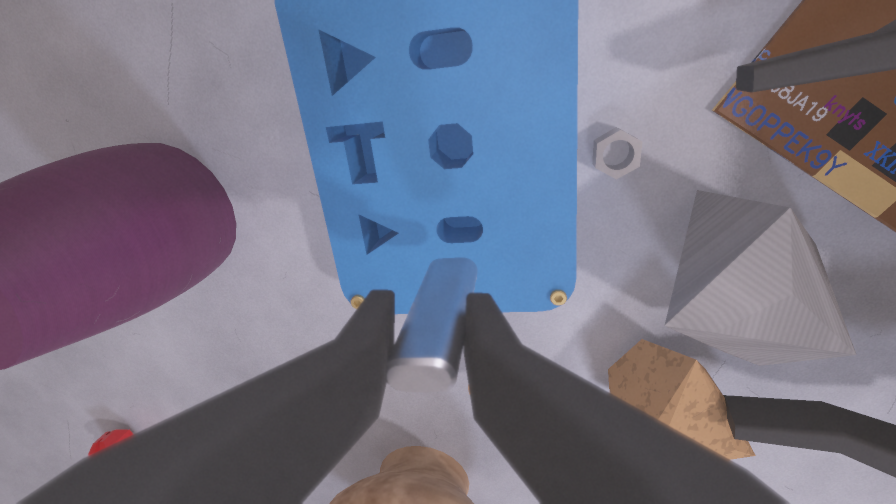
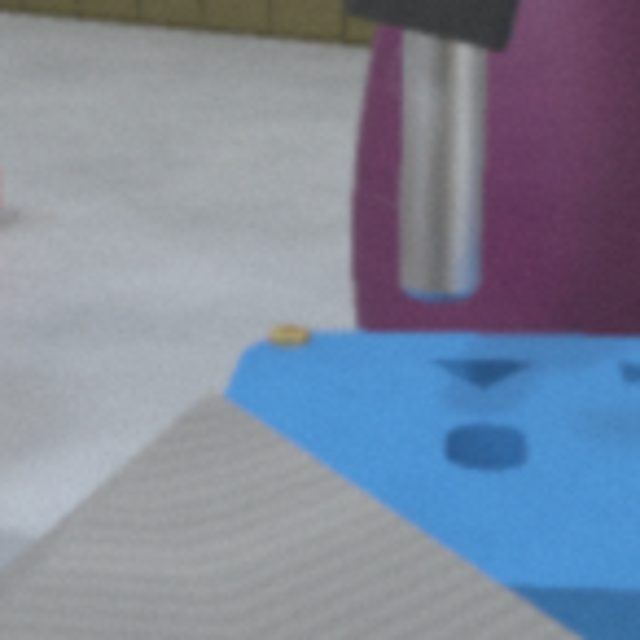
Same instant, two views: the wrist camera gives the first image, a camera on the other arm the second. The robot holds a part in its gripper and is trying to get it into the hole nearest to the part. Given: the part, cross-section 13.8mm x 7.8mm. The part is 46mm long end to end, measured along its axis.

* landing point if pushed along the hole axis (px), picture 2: x=435, y=444
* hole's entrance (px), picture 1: x=459, y=229
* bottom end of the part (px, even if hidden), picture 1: x=453, y=269
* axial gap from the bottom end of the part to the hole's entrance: 17.1 mm
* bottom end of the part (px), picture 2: x=439, y=285
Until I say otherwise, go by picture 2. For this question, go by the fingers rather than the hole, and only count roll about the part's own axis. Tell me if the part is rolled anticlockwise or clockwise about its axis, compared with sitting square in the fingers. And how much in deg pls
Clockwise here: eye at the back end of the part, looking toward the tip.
9.1 degrees anticlockwise
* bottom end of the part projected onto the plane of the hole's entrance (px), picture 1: x=460, y=245
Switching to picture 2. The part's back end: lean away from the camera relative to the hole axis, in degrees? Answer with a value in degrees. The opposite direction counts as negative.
-0.1
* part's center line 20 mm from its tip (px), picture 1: x=441, y=305
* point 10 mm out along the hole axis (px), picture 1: x=455, y=242
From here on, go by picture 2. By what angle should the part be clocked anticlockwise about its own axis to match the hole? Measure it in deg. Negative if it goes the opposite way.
0.0
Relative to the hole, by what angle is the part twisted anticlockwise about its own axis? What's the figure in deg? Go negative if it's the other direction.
0.0
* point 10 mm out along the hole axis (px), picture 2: x=490, y=354
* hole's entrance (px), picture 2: x=486, y=446
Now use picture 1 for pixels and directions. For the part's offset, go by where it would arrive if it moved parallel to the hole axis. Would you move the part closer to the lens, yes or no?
Yes
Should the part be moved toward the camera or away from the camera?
toward the camera
